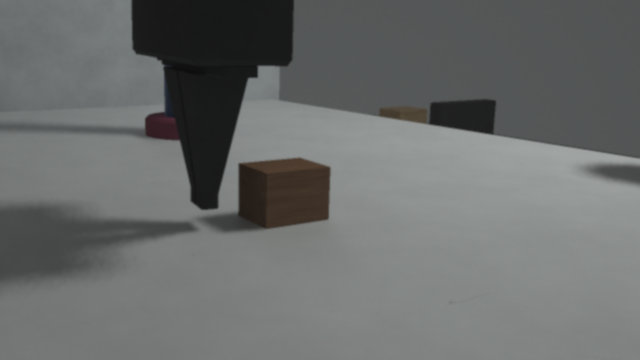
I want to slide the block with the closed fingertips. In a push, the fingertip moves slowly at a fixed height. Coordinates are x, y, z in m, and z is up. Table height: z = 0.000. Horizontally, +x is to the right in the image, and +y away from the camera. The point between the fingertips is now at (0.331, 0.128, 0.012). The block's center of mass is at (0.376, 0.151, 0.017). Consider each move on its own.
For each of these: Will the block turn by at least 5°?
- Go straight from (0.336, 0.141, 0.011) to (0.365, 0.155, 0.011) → Yes.
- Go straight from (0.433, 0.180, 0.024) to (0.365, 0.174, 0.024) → Yes.
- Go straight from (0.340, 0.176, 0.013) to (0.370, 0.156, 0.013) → No.
